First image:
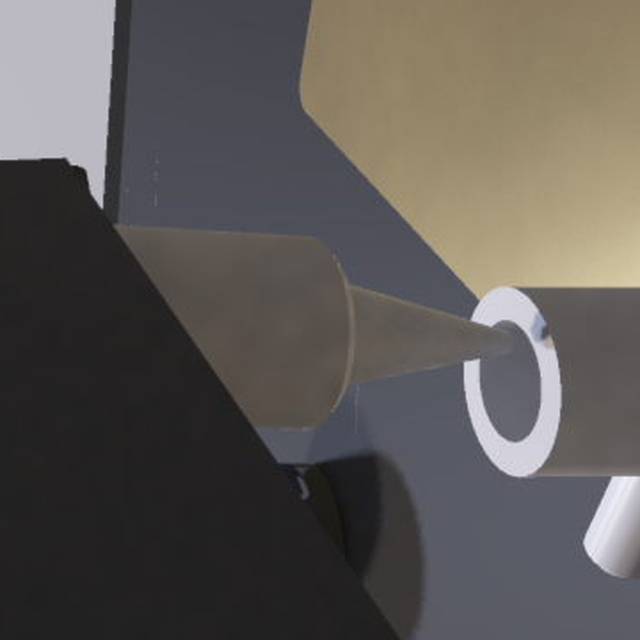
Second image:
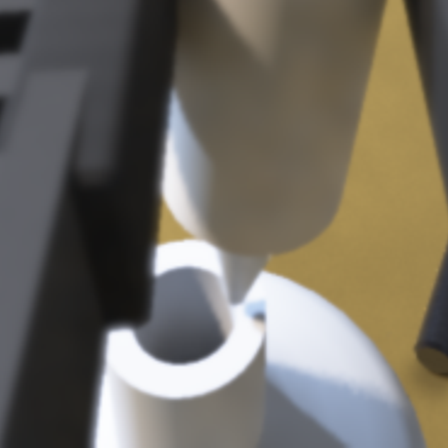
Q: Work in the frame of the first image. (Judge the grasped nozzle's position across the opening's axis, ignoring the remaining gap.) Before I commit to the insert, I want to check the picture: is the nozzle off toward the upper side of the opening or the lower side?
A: It's off toward the upper side in the picture.

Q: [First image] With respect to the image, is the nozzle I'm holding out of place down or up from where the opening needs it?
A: up

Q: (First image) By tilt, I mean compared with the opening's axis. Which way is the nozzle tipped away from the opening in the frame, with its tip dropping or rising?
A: dropping

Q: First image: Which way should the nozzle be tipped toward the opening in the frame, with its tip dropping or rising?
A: rising

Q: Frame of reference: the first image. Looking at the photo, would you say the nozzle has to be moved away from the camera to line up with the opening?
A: Yes

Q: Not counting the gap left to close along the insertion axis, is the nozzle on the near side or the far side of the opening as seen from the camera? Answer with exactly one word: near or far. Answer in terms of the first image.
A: near

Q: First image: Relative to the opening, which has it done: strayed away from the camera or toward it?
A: toward

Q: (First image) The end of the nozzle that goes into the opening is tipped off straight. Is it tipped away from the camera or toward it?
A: away
